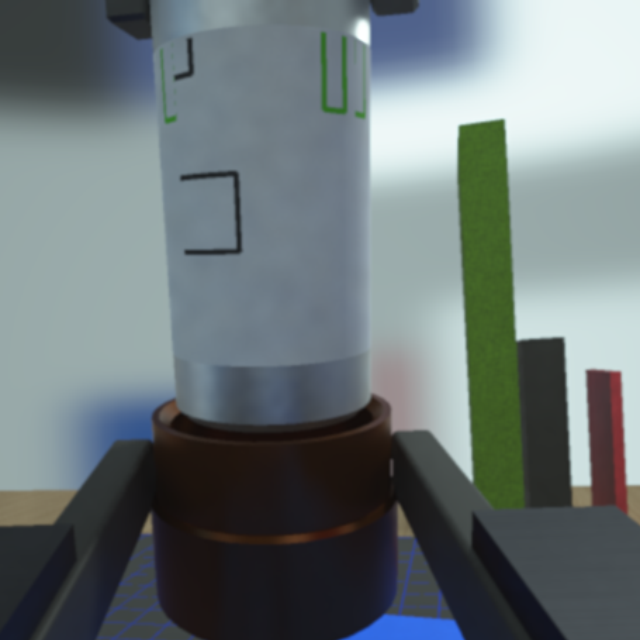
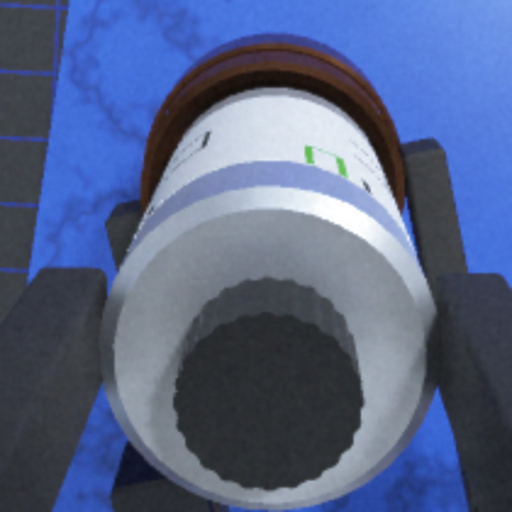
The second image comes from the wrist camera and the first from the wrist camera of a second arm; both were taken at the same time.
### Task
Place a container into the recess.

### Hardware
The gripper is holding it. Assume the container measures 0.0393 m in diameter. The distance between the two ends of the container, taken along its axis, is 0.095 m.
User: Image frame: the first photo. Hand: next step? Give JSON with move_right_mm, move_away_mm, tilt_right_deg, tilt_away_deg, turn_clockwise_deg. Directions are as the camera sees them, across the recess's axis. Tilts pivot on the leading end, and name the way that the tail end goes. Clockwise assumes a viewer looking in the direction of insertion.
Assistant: {"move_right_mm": -0.4, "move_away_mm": -0.1, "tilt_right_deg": 0, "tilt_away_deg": 0, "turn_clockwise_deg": 0}
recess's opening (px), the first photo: [271, 407]
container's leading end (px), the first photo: [273, 407]
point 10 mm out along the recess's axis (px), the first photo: [270, 359]
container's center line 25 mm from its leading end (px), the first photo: [269, 283]
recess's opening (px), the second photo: [272, 193]
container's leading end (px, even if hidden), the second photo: [274, 192]
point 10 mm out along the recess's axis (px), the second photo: [272, 206]
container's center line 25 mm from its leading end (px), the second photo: [273, 227]
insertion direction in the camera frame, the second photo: [0.01, -0.21, 0.98]
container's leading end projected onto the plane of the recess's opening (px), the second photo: [274, 192]
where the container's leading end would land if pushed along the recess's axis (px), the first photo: [273, 407]

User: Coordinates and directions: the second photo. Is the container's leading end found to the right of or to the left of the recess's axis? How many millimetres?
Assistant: 0.4 mm right
